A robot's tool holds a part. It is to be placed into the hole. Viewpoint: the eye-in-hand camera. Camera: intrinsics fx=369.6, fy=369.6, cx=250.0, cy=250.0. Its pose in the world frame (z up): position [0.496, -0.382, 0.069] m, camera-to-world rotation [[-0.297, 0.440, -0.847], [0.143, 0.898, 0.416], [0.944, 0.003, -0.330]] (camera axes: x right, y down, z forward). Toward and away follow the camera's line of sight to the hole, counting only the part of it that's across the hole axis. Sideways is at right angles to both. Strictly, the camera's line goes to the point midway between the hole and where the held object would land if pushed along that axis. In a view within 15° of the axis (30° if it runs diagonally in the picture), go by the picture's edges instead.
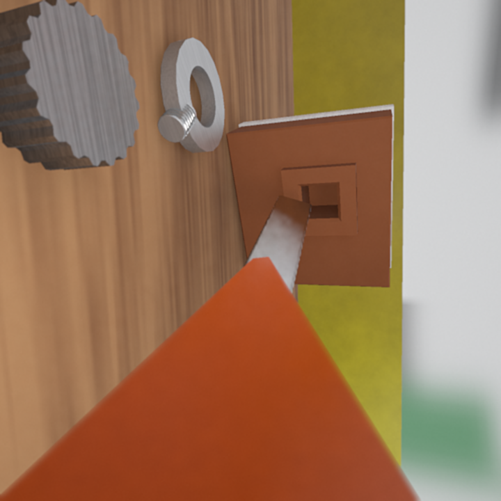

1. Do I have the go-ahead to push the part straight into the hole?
Not yet. Swing the part's tail end 4° to the left and 3° away from the viewer, pivoting on its tip. Twist it 21° anticlockwise, as seen from its tail end. Move the part 0.0090 m to the right and 0.0060 m toward the viewer. Then push it straight in.

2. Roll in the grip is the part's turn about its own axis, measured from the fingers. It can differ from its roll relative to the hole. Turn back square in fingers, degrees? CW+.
-21°

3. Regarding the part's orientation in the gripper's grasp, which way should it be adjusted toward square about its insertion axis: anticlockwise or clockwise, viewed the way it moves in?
Anticlockwise

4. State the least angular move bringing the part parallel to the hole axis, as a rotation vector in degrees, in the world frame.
[0, 5, 0]

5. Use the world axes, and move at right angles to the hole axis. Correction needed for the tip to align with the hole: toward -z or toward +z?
+z

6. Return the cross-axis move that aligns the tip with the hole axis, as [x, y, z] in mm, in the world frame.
[0.0, -0.8, 10.8]

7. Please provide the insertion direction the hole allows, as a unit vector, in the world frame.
[-1.00, 0.00, 0.00]
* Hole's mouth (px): (319, 203)
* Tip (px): (290, 215)
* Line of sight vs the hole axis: 21°
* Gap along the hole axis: 0.0123 m
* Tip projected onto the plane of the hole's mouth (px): (296, 205)
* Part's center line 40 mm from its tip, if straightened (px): (267, 256)
